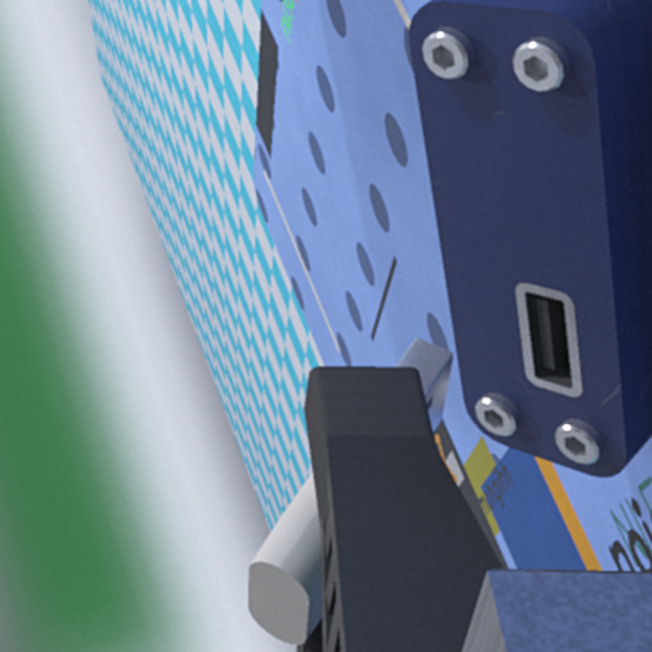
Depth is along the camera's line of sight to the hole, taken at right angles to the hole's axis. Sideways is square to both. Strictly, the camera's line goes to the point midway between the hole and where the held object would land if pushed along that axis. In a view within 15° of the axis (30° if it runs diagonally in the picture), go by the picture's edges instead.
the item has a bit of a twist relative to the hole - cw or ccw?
cw

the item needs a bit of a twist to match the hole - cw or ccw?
ccw

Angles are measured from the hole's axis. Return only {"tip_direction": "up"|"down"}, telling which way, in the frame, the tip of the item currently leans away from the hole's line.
{"tip_direction": "up"}

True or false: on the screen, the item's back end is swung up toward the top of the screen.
False

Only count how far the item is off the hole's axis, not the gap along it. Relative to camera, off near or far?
Far

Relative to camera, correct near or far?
Near

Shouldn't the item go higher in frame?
No

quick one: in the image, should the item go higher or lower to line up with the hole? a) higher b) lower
b
